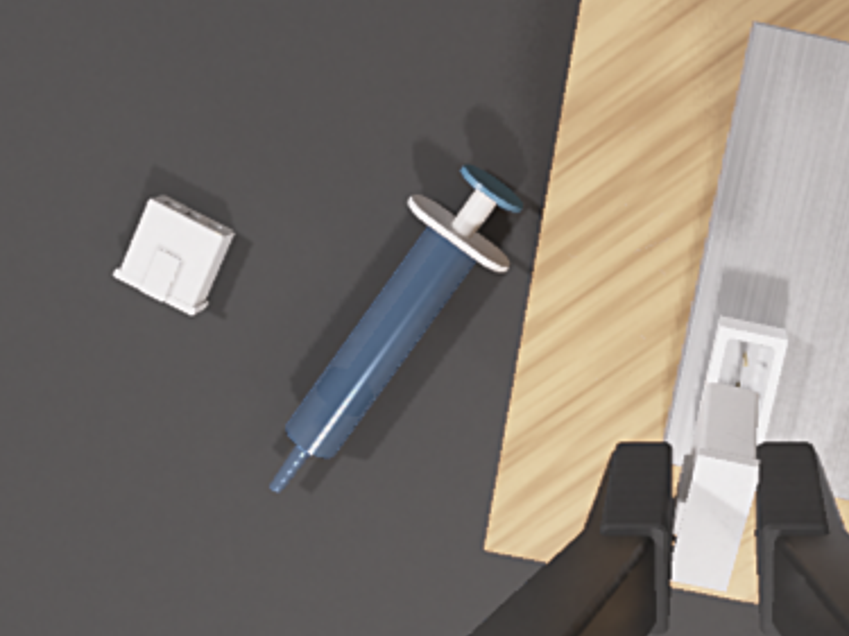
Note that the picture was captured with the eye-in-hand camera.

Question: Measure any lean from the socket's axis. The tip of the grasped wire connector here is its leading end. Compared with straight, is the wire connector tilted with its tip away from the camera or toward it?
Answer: It's tilted with its tip toward the camera.
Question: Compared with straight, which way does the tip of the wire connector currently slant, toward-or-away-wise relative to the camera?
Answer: Toward the camera
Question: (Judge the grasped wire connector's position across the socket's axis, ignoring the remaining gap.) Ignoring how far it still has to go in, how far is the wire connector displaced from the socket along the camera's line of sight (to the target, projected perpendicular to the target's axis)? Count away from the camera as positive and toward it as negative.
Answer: -1 mm
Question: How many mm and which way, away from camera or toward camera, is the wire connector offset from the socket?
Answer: 1 mm toward the camera.
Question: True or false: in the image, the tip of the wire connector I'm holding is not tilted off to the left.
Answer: True
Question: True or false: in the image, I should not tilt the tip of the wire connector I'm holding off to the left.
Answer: False
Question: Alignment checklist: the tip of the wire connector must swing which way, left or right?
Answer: left
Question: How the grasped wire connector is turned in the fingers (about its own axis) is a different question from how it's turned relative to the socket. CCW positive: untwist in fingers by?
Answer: +12°
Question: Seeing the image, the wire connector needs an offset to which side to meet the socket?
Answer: The right
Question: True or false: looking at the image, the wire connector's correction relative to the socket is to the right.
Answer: True
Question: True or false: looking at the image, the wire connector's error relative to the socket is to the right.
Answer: False
